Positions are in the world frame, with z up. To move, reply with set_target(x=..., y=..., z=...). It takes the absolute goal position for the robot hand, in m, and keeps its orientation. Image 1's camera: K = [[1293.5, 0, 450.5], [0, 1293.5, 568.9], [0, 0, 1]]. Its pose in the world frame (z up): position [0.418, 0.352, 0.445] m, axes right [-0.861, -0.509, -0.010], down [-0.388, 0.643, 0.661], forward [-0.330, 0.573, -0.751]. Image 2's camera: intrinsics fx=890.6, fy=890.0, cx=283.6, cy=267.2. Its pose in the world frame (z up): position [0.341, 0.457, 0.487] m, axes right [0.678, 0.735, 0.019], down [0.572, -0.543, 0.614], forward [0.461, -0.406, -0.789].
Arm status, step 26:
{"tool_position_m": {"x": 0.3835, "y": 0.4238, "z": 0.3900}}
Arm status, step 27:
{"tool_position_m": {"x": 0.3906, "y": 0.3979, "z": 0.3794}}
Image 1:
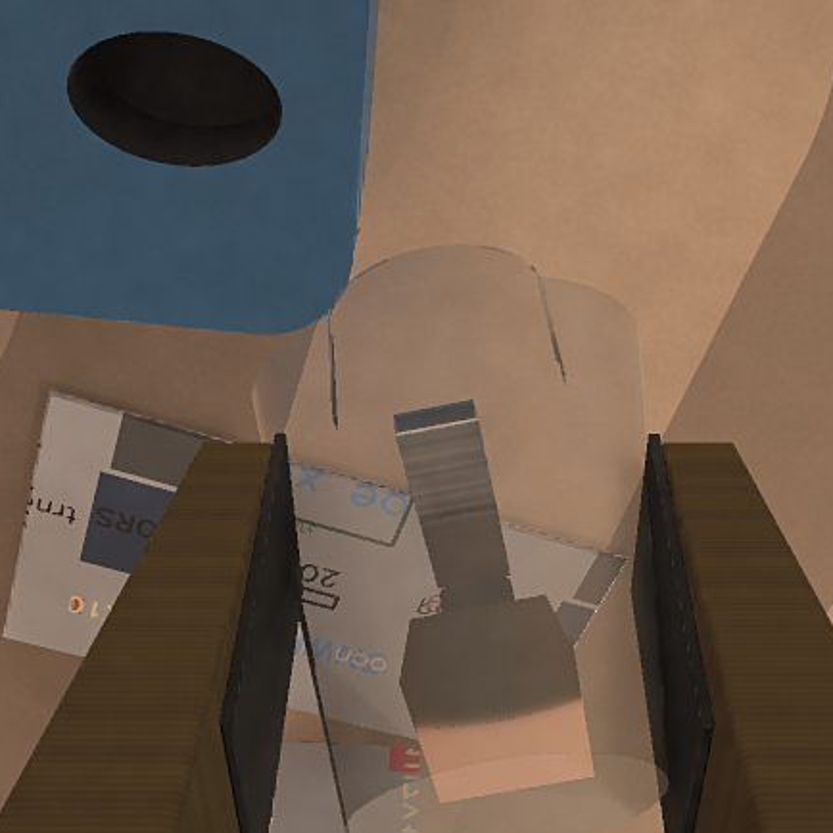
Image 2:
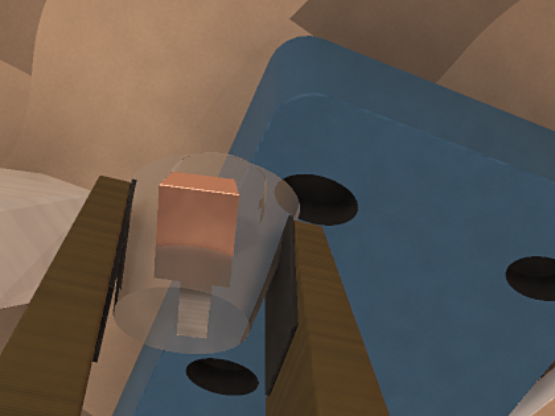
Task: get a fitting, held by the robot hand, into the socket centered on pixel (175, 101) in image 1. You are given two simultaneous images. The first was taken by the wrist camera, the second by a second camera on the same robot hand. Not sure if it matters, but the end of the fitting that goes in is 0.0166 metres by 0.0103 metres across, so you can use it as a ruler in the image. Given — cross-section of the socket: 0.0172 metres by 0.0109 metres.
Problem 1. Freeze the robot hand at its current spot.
set_target(x=0.3906, y=0.3979, z=0.3794)
